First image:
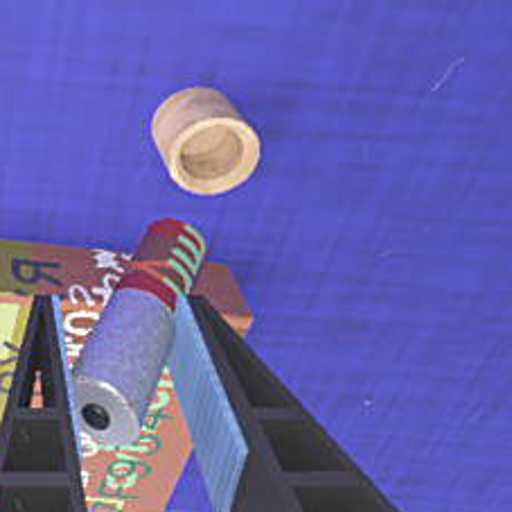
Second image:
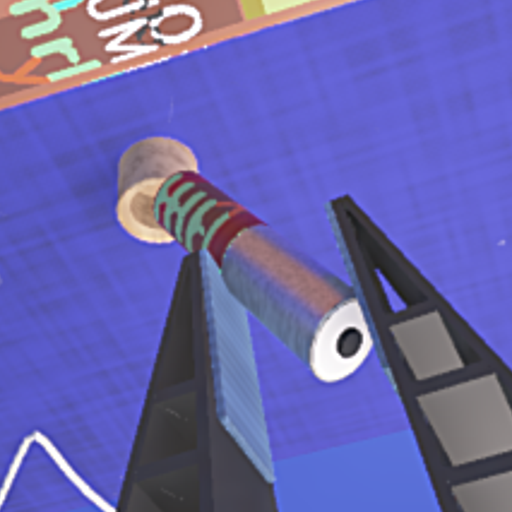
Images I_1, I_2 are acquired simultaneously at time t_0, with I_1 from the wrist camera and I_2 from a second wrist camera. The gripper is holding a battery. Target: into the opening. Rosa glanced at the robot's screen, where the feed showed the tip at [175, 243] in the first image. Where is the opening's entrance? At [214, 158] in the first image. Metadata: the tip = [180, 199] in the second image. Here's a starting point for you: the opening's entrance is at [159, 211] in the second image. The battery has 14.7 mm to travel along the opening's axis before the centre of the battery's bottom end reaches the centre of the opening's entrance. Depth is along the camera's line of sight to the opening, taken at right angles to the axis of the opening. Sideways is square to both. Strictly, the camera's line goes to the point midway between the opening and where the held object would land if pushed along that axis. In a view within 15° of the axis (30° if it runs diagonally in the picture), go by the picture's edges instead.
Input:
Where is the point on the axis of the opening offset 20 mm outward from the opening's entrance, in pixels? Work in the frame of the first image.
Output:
[247, 209]
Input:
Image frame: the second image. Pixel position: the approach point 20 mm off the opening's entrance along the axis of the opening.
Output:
[162, 275]
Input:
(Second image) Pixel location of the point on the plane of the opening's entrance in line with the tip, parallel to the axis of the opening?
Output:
[176, 156]
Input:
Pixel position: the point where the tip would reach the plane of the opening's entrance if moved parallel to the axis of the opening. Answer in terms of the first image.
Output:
[158, 204]
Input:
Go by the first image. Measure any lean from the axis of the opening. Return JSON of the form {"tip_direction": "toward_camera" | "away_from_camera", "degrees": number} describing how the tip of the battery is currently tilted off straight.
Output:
{"tip_direction": "away_from_camera", "degrees": 18}
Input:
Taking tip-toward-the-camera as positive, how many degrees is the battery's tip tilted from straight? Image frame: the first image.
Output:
-18 degrees
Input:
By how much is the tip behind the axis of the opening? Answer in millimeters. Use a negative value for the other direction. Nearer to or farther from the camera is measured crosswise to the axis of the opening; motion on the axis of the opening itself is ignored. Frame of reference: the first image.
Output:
6.0
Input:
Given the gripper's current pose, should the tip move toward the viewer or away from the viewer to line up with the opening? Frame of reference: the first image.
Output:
toward
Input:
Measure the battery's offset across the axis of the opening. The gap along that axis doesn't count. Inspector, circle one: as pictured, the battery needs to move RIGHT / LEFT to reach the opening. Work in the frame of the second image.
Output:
Left
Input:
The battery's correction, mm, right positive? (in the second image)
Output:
-5.0 mm
